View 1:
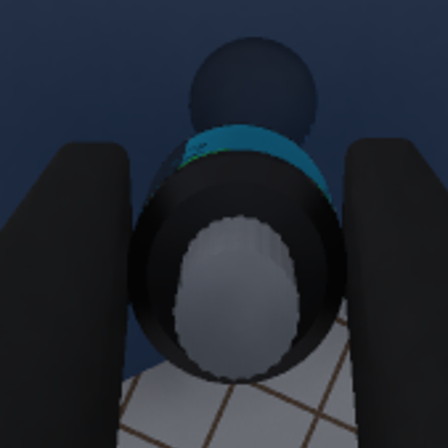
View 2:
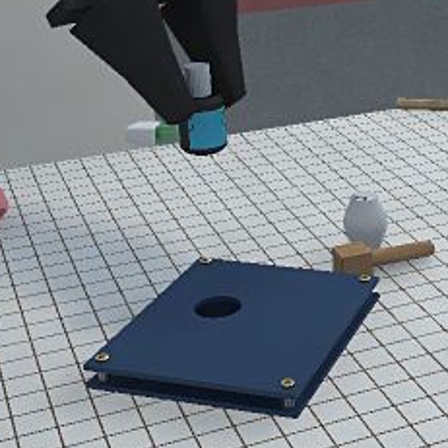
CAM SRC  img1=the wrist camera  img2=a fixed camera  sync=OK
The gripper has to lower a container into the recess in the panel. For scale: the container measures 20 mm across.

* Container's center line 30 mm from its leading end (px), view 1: (237, 292)
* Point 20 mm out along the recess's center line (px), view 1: (254, 122)
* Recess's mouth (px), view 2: (217, 306)
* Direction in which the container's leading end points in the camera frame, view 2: [0.00, 0.91, 0.41]
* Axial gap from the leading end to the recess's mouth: 73.6 mm
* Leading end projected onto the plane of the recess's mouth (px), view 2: (219, 304)
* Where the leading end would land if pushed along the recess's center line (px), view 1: (240, 111)
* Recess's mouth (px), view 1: (253, 102)
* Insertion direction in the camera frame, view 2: [0.01, 0.92, 0.40]
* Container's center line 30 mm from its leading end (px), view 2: (198, 80)

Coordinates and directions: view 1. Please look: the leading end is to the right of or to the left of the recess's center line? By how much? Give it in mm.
Left, 2.1 mm

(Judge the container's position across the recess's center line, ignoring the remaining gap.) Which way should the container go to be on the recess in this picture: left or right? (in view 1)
right
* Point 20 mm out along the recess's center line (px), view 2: (213, 266)
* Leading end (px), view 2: (204, 149)

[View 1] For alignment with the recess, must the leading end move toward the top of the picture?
Yes

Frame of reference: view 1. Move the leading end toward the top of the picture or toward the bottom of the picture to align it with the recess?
Up

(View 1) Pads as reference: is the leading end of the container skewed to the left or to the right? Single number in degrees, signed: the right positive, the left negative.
0
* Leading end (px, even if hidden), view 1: (238, 215)

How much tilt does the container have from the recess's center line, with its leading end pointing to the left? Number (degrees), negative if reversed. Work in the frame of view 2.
1
